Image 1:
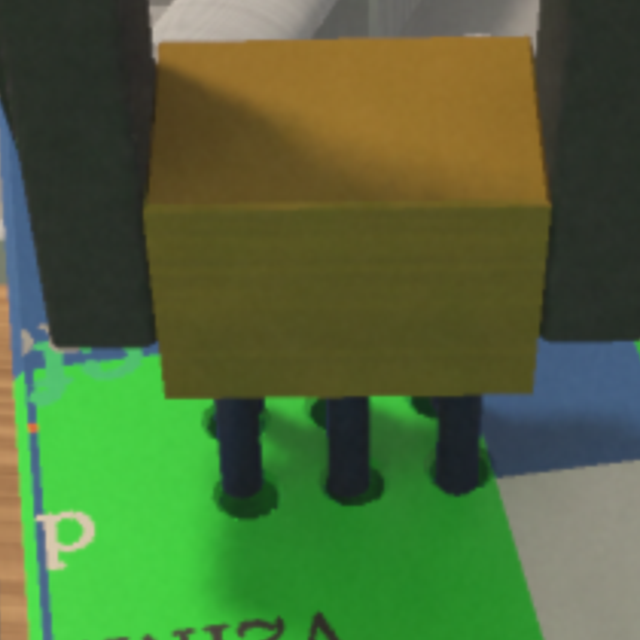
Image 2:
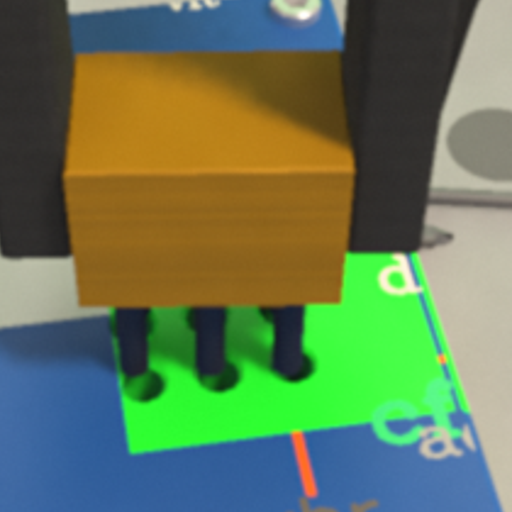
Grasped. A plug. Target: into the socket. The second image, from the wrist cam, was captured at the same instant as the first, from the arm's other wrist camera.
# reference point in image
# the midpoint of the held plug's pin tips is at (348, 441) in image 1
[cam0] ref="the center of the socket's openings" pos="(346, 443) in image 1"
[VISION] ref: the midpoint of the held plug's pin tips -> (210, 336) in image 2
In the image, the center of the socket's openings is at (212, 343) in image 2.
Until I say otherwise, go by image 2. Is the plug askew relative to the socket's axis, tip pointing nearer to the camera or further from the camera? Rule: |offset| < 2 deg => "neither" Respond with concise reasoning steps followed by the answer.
If it were straight, the plug would be seen about 38° from end-on
It's seen about 42° from end-on
Its back end leans 42 - 38 = 4° further from the camera, so its tip points nearer to the camera
Answer: nearer
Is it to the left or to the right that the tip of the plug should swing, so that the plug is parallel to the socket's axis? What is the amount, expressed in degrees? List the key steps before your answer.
Tip at (210, 336)
30 mm back along its center line: (207, 116)
If it were straight, that would be at (211, 129)
The difference has a component of 3.2 px to the left
At about 11.12 px/mm, that's 3.2 / 11.12 = 0.3 mm
Its back end leans asin(0.3 / 30) = 1° that way, so its tip points to the right
Answer: 1 deg left
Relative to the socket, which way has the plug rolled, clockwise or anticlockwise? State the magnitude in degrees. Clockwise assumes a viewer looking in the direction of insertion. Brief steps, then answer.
Across its tip, its midline runs from (125, 337) to (295, 335)
Matched to the socket, that would run from (125, 347) to (293, 326)
So it's rolled about 9° clockwise
Answer: 9 deg clockwise
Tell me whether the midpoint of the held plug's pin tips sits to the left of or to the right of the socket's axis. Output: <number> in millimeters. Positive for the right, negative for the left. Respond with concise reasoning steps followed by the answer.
Tip at (210, 336), socket at (212, 343)
Gap along the axis ≈ 0.5 mm
Pushed straight in, it lands at (210, 339)
Its miss has a component of 1.9 px to the left
Scale that way ≈ 9.34 px/mm
Offset = 1.9 / 9.34 = 0.2 mm
Answer: -0.2
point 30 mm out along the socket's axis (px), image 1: (338, 116)
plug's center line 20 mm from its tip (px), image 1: (346, 245)
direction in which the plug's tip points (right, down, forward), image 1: [0.02, 0.65, 0.76]
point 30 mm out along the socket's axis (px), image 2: (213, 137)
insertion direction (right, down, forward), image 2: [0.01, 0.60, 0.80]
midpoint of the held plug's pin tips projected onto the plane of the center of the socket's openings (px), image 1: (348, 446)
